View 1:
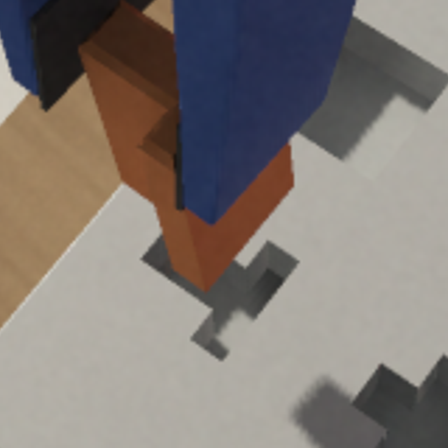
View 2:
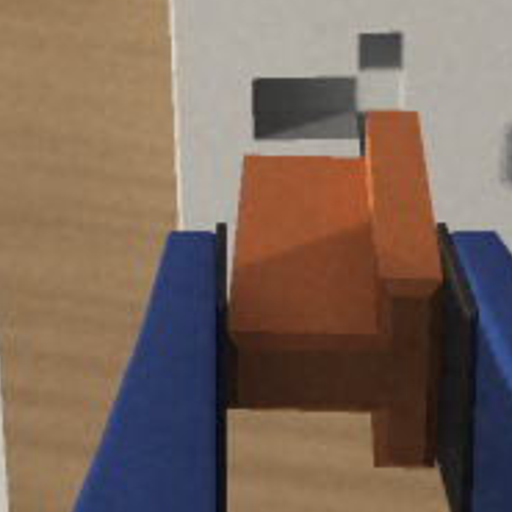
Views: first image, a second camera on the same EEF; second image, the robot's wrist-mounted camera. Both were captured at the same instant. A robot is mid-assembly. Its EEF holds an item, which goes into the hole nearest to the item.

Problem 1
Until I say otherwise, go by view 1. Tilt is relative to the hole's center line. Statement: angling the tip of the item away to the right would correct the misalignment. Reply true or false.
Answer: false

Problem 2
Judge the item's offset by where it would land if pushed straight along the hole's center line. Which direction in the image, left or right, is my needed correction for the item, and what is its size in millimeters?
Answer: Right, 0.7 mm

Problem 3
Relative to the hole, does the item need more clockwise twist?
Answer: No.

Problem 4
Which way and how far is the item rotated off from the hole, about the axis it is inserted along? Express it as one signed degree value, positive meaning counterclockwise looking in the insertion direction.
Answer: -2°
